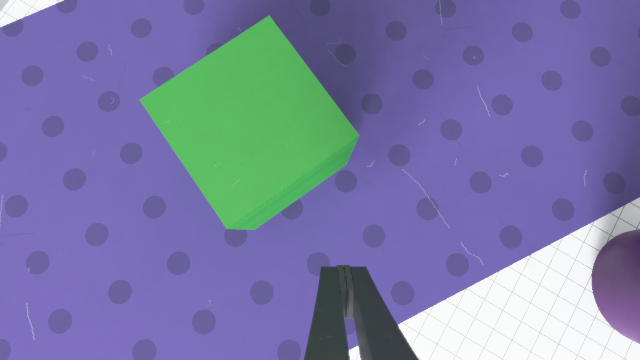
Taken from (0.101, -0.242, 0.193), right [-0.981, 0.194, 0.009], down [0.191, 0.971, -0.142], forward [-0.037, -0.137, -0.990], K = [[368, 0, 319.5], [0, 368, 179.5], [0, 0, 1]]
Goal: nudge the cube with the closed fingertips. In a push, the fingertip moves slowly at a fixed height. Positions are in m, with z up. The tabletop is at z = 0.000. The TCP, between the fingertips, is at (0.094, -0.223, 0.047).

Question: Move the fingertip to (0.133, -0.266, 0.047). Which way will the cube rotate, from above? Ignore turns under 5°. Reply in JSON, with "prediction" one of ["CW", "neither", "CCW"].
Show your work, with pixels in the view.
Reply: The push goes from (342, 277) to (226, 189).
In the view, it goes mostly left.
The center of mass is at (260, 137). Projected to the push's height, it's at (254, 127).
The push's line passes below the center of mass.
Pushing left, below the center of mass, turns it clockwise.
Answer: {"prediction": "CW"}
